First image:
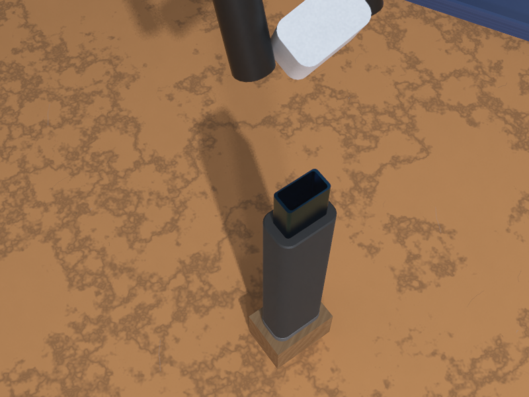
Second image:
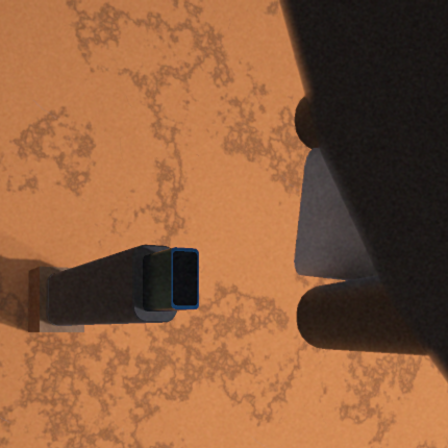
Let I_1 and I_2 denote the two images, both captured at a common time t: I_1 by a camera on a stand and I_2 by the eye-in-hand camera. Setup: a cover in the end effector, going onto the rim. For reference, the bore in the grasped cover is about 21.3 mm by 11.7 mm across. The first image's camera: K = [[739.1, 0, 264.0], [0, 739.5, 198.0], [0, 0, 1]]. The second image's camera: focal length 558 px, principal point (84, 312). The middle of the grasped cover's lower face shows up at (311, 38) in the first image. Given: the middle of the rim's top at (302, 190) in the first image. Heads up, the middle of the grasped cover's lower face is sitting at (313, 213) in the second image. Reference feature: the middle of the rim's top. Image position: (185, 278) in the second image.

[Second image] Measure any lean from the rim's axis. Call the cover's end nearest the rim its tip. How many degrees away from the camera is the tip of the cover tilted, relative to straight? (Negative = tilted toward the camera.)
-24.2°

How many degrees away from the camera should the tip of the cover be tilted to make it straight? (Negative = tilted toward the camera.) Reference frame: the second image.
24.2°
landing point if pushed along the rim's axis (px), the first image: (301, 162)
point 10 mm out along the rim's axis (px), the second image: (202, 275)
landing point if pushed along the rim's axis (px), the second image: (158, 255)

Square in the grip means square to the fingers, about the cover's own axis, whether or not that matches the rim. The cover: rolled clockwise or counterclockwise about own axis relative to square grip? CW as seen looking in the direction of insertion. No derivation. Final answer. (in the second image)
counterclockwise

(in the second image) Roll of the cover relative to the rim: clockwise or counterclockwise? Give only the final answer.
counterclockwise

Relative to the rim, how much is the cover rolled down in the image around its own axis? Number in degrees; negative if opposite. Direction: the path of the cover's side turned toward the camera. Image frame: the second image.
5.2
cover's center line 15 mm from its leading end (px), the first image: (321, 25)
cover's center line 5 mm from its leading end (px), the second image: (339, 214)
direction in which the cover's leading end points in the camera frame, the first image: [-0.12, 0.03, 0.99]
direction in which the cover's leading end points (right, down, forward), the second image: [-0.72, -0.16, 0.67]

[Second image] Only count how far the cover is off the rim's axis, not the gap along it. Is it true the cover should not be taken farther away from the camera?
No

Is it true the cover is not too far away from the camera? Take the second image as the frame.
Yes
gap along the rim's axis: 66.4 mm

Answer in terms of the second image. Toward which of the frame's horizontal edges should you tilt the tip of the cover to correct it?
Toward the bottom edge

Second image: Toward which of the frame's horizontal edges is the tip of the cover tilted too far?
Toward the top edge
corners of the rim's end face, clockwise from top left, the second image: (171, 246), (198, 248), (199, 309), (171, 309)

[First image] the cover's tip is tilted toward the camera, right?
no

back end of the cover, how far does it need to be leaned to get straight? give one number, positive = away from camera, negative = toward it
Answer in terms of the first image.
+27.3°
